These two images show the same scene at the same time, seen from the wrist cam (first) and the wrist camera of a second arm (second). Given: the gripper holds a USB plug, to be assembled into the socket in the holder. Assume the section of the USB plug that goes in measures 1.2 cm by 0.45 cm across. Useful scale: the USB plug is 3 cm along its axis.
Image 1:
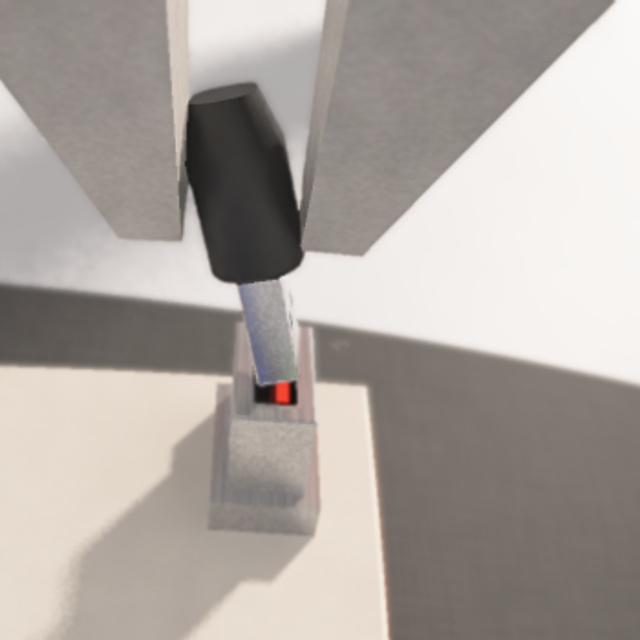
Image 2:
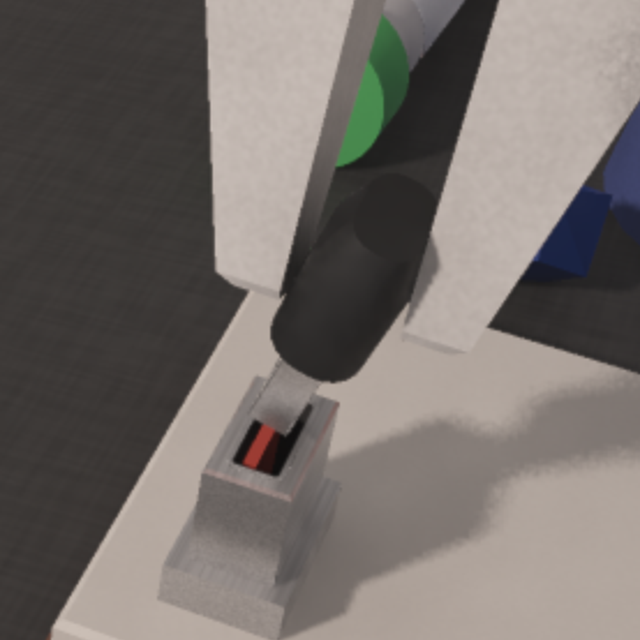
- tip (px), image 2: [288, 383]

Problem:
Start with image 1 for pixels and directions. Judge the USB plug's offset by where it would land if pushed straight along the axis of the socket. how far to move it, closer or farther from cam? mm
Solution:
farther, 3.1 mm

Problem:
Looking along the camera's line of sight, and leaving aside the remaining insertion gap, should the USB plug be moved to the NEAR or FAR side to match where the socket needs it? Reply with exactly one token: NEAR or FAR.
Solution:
FAR
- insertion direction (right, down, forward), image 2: [-0.07, 0.73, 0.68]
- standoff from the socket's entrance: 4.4 mm
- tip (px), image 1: [279, 357]

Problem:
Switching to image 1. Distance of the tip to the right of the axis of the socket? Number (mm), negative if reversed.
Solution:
0.4

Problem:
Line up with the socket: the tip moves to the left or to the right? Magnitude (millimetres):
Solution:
0.4 mm left
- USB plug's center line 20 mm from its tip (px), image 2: [355, 279]
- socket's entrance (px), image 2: [273, 433]

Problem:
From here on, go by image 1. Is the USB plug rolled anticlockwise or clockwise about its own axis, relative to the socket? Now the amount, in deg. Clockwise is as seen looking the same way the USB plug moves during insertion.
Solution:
1 degree clockwise
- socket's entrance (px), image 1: [275, 367]

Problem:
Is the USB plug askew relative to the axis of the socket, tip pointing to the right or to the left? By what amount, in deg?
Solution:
16 degrees right

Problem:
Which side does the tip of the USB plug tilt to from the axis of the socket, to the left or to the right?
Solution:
right
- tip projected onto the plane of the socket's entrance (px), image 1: [276, 385]
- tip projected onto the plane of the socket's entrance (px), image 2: [281, 415]
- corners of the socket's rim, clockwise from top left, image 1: [253, 331], [295, 334], [298, 407], [252, 404]

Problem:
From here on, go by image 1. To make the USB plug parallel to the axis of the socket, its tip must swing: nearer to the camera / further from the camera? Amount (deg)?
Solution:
13 degrees further

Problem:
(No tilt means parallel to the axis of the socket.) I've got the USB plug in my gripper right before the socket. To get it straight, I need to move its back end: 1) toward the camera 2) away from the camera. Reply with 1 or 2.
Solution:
1
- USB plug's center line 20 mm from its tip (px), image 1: [244, 187]

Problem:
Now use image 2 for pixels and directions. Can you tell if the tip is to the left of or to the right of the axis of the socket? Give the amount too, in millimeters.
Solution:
0.5 mm right

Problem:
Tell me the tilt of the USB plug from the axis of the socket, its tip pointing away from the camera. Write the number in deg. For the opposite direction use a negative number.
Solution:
17

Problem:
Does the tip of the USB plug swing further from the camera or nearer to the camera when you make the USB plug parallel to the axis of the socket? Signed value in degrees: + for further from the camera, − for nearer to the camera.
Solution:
-17
